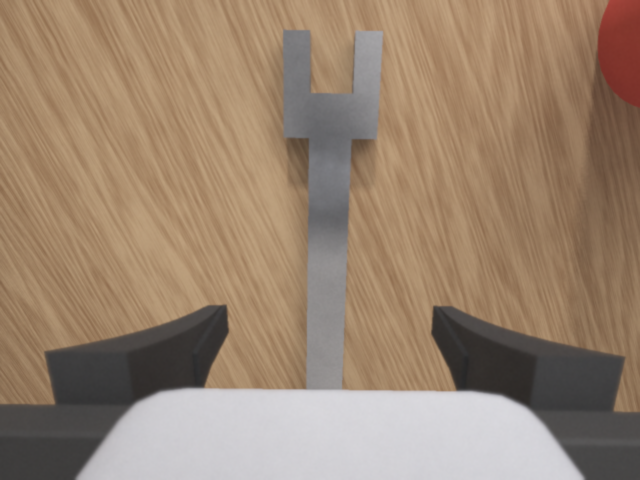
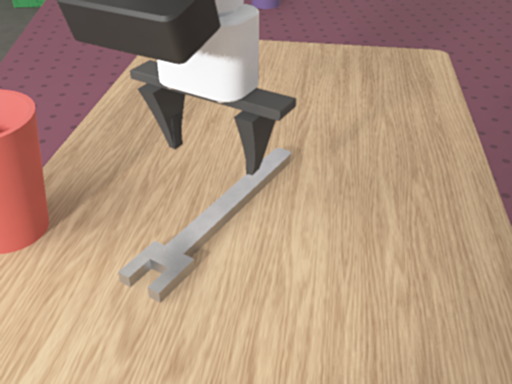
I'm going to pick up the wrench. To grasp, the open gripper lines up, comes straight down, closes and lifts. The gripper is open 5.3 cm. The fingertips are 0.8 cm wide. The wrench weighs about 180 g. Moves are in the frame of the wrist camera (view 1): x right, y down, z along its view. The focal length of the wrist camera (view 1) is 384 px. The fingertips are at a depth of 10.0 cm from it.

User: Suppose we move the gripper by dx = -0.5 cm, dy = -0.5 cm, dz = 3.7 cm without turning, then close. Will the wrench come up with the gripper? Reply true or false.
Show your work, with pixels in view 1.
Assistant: Open fingertips: (239, 284) and (388, 285)
Their height above the table: 1.3 cm
Way in: clear.
Between the pads: nothing. They close 0.4 cm short of it.
Answer: false
